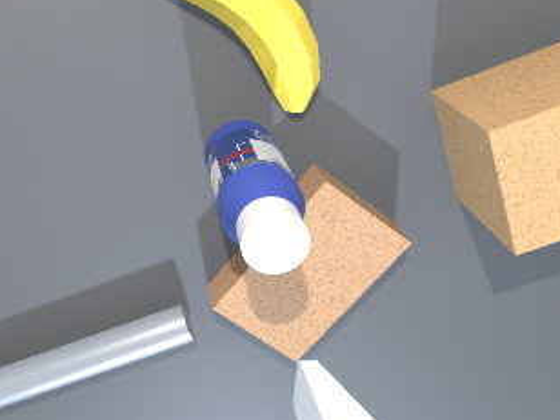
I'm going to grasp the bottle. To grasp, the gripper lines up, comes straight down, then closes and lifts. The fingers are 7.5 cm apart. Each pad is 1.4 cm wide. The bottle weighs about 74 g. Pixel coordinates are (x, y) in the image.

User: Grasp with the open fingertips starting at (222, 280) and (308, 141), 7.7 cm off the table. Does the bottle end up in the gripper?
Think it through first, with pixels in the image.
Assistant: Way in: clear.
The fingers overlap it by 2.8 cm from their tips.
Width at the pads: 3.4 cm
Once gripped, the pads press on it about 20° from head-on.
Weight: about 74 g
Center of mass: (253, 188), 0.1 cm horizontally from the middle of where it's gripped
The pads can hold that.
Answer: Yes
